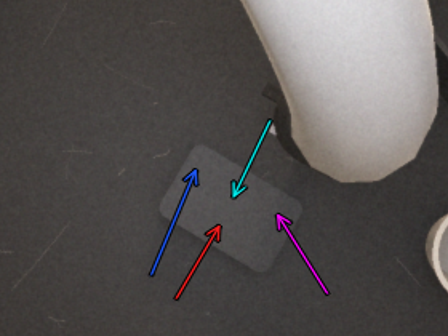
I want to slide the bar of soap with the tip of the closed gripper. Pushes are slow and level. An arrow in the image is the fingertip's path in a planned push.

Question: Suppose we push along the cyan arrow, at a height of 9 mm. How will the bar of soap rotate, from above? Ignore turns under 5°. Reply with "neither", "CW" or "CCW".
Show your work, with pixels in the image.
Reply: The push goes from (270, 120) to (233, 196).
In the image, it goes mostly down.
The center of mass is at (230, 208).
The push's line passes through the center of mass.
Pushing down, through the center of mass, slides it with almost no turn.
Answer: neither
